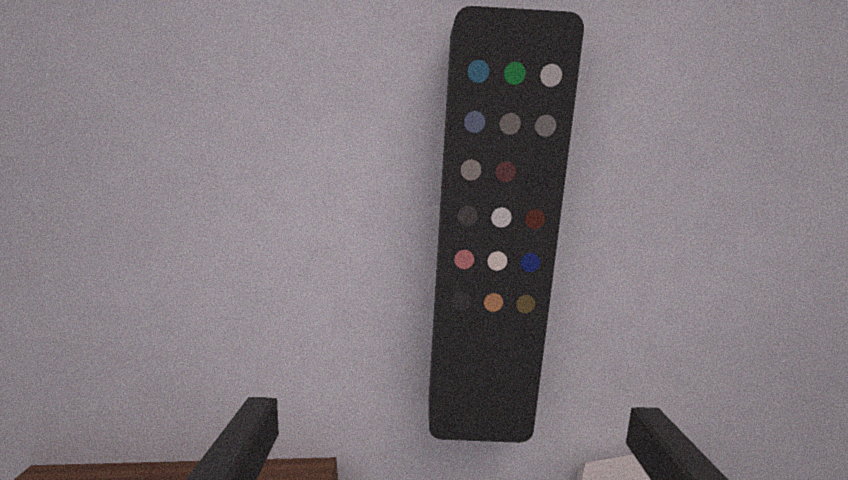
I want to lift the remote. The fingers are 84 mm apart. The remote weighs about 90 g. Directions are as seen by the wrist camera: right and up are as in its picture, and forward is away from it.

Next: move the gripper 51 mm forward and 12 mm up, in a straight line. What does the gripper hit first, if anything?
Nothing

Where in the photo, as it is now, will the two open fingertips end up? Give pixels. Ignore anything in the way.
(326, 324) and (558, 331)

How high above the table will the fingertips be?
23 mm

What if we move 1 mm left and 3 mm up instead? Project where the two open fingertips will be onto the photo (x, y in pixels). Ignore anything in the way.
(276, 402) and (625, 411)

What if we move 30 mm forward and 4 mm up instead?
(311, 364) and (581, 371)
